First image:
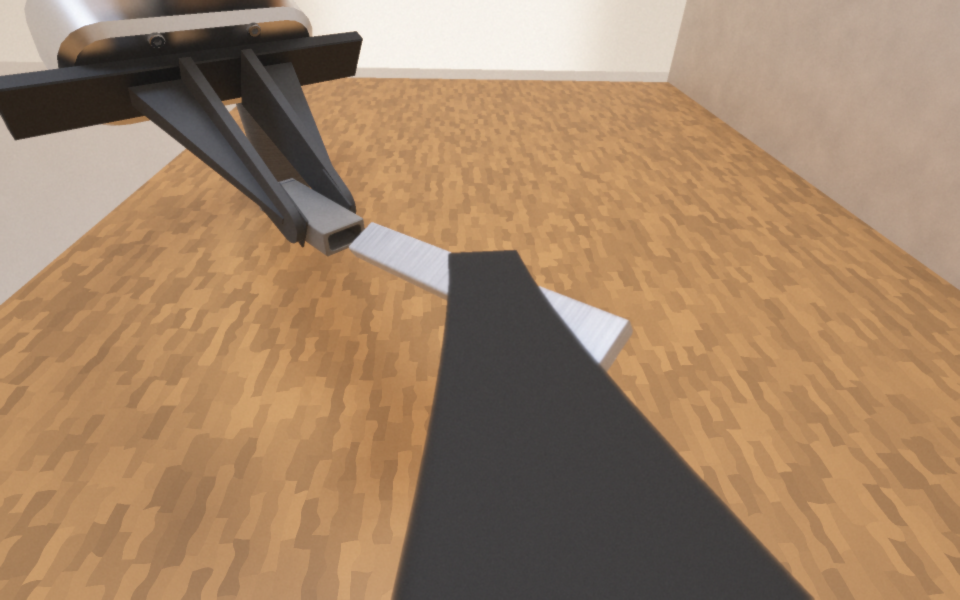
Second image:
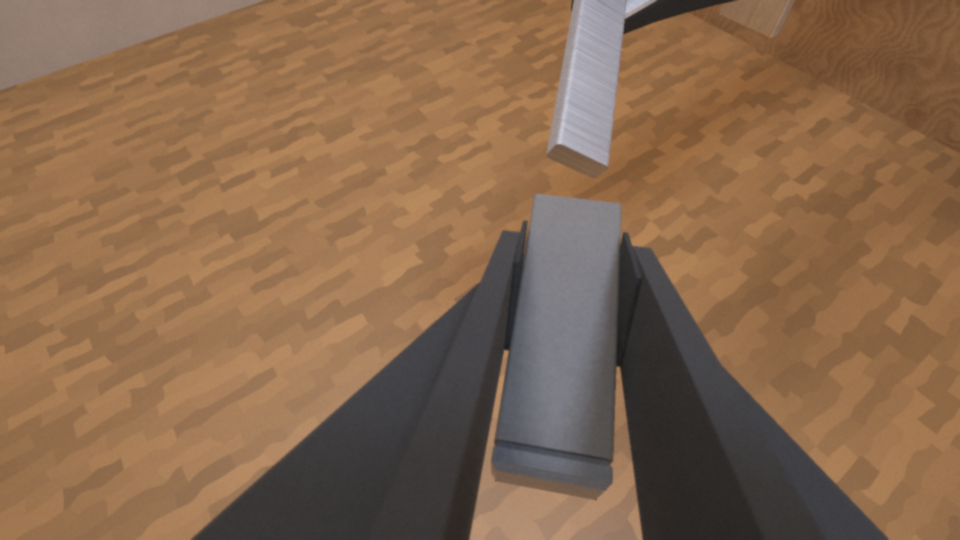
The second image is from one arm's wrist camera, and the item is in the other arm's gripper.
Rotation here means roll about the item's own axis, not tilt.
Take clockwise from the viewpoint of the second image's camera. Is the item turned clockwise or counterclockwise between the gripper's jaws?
Clockwise

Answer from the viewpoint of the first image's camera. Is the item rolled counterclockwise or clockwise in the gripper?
Counterclockwise

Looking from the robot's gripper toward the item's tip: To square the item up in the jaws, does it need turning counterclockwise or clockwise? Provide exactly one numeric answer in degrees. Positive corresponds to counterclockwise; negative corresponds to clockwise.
-26.9

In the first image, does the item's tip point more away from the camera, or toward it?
Away

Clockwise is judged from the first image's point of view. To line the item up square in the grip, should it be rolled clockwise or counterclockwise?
Clockwise
